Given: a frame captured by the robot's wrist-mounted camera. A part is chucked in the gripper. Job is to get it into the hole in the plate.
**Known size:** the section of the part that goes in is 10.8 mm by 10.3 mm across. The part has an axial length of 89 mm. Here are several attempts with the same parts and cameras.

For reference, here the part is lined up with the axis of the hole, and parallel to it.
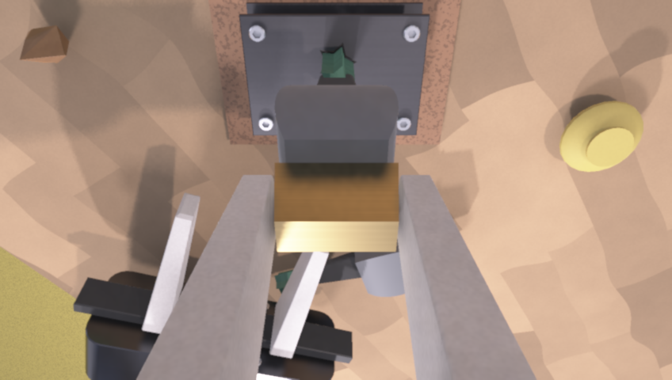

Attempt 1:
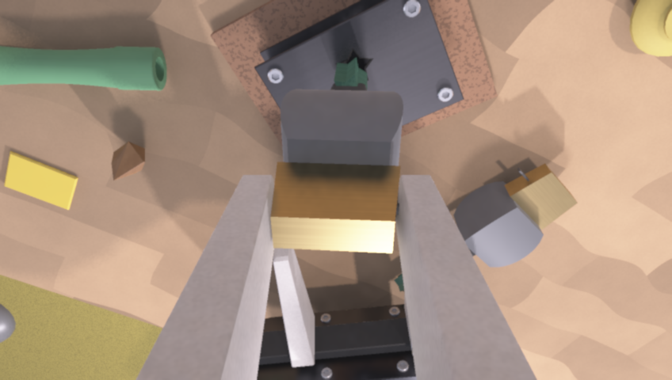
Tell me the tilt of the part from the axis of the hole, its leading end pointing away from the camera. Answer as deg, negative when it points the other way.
+3

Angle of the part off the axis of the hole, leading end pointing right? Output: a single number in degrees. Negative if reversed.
+3

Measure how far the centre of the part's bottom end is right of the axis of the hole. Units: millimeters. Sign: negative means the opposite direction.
-1.6
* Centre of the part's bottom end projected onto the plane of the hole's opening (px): (350, 70)

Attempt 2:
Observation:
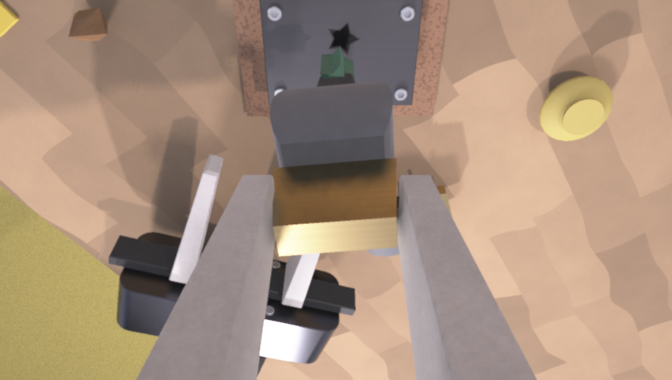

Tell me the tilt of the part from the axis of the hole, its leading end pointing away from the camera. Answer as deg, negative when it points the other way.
0

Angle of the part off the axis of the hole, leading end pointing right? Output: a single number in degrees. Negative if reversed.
0

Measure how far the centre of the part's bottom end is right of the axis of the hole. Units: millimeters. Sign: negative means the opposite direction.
-2.4
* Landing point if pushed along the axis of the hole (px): (336, 35)
